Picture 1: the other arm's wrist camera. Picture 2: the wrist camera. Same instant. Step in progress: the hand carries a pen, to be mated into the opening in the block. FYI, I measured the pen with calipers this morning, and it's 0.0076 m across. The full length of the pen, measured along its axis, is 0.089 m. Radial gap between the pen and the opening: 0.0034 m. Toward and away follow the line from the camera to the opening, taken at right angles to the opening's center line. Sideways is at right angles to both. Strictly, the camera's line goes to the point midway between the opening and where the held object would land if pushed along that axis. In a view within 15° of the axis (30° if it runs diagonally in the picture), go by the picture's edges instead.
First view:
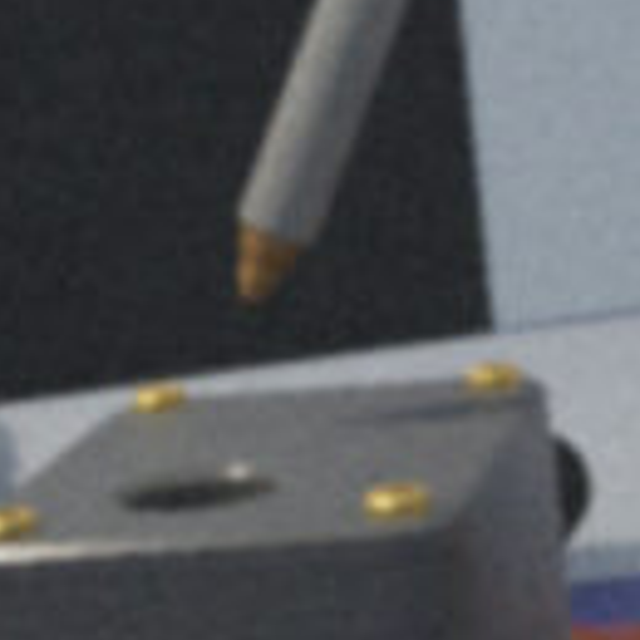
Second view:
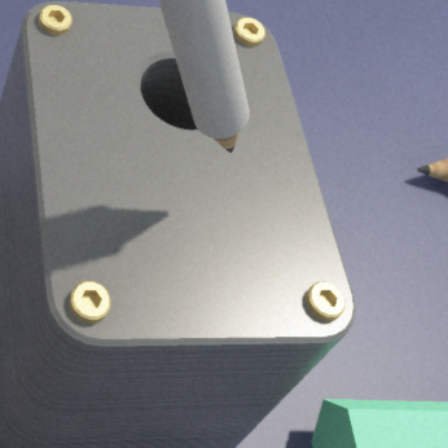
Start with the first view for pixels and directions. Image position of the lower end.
[243, 318]
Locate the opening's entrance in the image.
[201, 488]
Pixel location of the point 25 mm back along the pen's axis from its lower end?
[334, 75]
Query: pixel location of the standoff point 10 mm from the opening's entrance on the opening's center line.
[190, 377]
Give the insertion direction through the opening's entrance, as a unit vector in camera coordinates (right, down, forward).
[0.10, 0.99, 0.01]
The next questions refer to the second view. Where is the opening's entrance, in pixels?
[184, 89]
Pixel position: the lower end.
[230, 150]
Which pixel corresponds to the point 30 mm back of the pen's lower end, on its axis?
[197, 23]
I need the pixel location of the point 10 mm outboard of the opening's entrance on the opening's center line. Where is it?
[203, 52]
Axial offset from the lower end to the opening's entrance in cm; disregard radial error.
1.15 cm
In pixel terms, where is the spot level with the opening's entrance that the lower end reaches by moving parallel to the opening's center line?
[205, 192]
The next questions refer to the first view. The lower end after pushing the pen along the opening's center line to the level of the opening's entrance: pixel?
[255, 438]
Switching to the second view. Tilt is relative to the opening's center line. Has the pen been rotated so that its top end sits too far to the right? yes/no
no
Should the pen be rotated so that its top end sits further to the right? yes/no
yes
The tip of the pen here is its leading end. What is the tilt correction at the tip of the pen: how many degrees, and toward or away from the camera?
15° toward the camera
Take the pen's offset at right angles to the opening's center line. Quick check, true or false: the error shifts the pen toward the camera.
True
